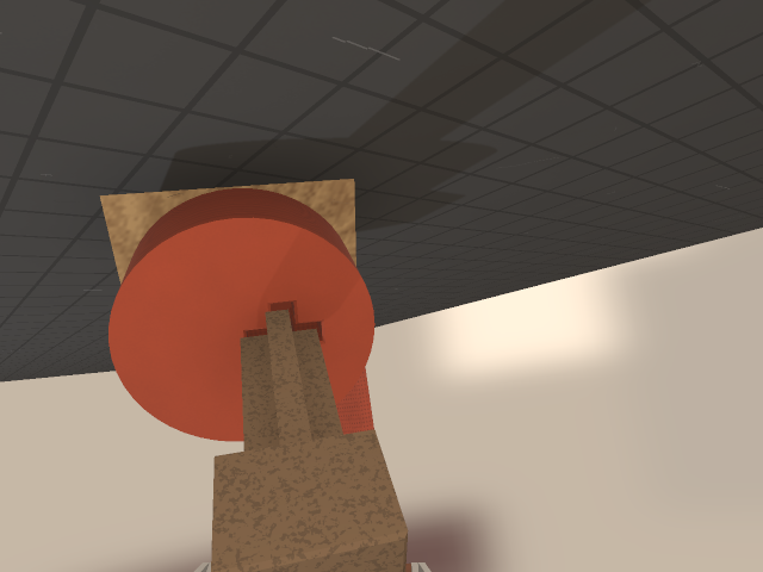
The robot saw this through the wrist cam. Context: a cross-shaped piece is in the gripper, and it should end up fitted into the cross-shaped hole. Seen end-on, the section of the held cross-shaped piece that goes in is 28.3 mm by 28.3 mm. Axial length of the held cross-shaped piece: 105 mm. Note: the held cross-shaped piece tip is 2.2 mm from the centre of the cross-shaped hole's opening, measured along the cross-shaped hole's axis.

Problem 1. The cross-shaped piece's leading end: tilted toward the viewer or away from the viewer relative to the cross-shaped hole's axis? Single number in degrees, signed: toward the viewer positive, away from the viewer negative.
3

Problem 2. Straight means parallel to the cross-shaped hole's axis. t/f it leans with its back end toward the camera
false

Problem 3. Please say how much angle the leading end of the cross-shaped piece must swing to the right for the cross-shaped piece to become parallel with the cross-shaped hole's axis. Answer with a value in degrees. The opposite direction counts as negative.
-1

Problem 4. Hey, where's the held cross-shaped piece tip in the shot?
[279, 340]

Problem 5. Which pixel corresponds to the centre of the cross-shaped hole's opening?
[285, 337]

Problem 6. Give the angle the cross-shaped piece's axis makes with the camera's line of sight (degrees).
35°

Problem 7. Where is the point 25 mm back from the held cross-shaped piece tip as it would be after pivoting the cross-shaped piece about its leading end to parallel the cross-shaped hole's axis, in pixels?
[285, 378]

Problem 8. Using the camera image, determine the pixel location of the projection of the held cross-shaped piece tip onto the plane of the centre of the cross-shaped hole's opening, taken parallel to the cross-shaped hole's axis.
[279, 337]
